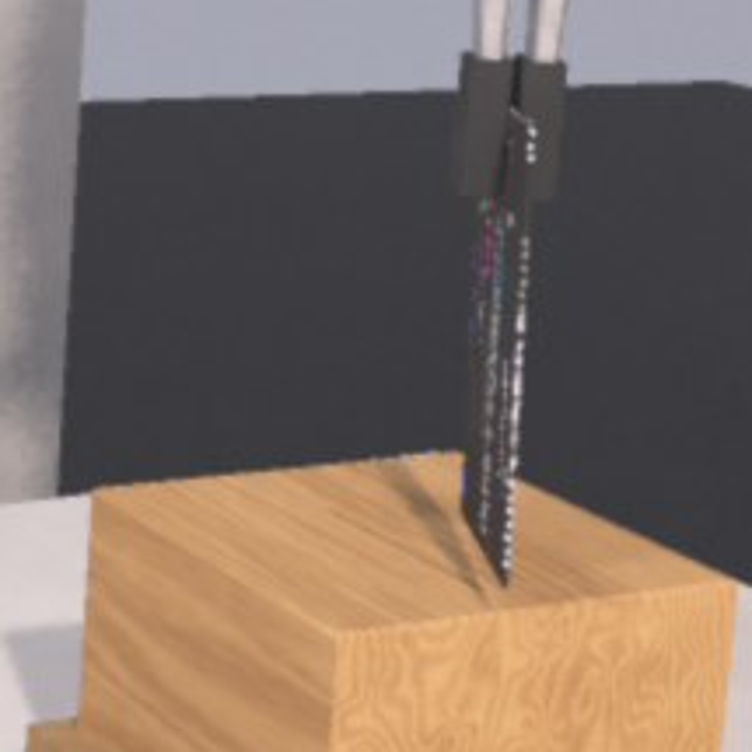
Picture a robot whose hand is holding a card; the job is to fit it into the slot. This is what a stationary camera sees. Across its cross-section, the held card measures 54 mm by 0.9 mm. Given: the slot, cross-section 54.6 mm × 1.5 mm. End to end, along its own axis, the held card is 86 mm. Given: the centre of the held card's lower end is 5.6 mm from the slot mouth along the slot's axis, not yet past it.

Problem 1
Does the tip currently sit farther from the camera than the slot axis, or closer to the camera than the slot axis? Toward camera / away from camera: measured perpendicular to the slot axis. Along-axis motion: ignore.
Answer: closer

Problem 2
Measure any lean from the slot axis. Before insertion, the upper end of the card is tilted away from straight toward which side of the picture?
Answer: Left

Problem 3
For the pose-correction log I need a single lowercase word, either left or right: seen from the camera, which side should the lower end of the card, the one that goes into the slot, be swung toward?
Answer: left

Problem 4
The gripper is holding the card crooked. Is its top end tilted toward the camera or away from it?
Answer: away

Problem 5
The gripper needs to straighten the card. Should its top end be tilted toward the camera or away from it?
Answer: toward

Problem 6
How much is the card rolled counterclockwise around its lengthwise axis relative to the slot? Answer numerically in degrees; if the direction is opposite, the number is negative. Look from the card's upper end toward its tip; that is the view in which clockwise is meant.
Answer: -28

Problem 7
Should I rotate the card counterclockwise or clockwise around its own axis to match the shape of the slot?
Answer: counterclockwise

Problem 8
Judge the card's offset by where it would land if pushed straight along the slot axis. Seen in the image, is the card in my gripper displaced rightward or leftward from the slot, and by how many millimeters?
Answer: Rightward, 15.6 mm

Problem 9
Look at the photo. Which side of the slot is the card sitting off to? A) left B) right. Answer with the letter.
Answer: B
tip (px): (482, 549)
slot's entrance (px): (402, 547)
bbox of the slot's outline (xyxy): [326, 509, 484, 590]
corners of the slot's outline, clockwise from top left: (326, 509), (332, 509), (484, 589), (478, 590)
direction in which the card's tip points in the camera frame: [-0.04, 0.99, 0.13]
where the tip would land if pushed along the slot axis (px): (480, 577)
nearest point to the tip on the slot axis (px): (404, 520)
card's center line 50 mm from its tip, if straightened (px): (504, 297)
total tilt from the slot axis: 3 degrees
